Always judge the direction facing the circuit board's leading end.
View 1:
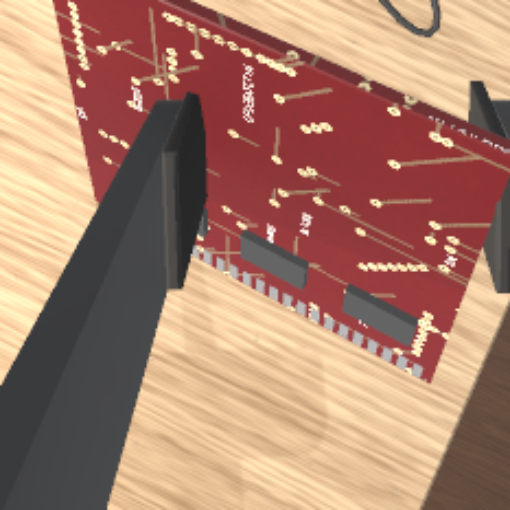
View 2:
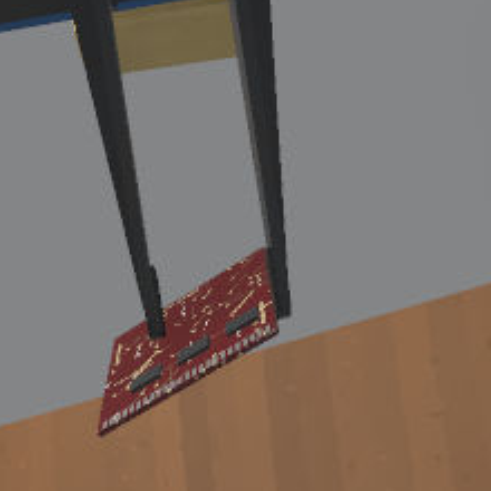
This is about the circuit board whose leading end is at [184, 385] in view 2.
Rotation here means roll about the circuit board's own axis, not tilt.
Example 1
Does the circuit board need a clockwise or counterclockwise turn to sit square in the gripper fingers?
clockwise

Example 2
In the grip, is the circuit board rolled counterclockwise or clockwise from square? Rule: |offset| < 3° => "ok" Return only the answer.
counterclockwise
